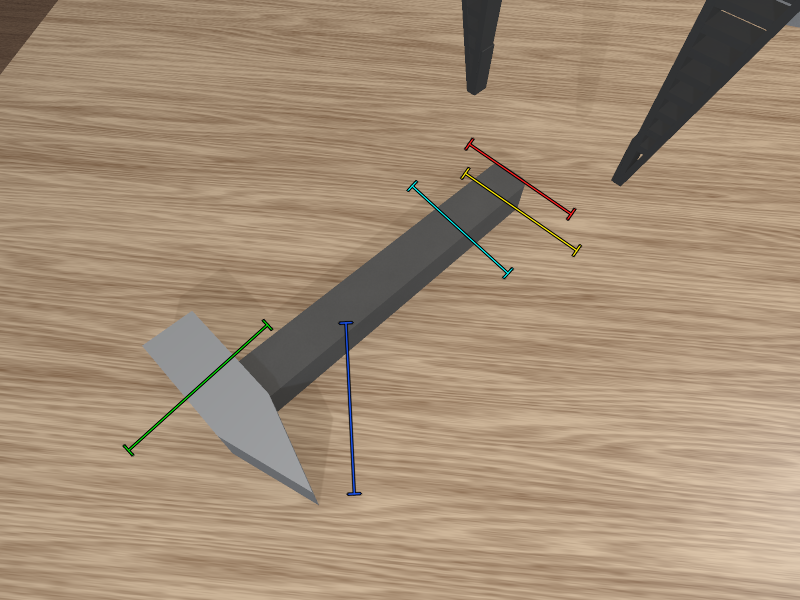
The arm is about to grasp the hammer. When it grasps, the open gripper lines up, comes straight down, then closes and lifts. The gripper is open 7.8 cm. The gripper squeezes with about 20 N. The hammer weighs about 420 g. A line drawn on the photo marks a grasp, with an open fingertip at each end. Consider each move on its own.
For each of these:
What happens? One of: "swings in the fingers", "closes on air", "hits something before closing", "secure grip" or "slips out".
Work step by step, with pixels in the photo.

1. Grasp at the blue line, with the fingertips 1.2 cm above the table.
Open fingertips: (345, 322) and (354, 493)
Way in: a finger hits the hammer at (354, 315).
Answer: hits something before closing

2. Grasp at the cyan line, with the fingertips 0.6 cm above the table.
Open fingertips: (412, 186) and (507, 273)
Way in: clear.
The fingers overlap it by 1.3 cm from their tips.
Width at the pads: 2.3 cm
Once gripped, the pads press on it about 5° from head-on.
Weight: about 420 g
Center of mass: (249, 382), 13.8 cm horizontally from the middle of where it's gripped
That's more twist than the pads can resist.
Answer: swings in the fingers
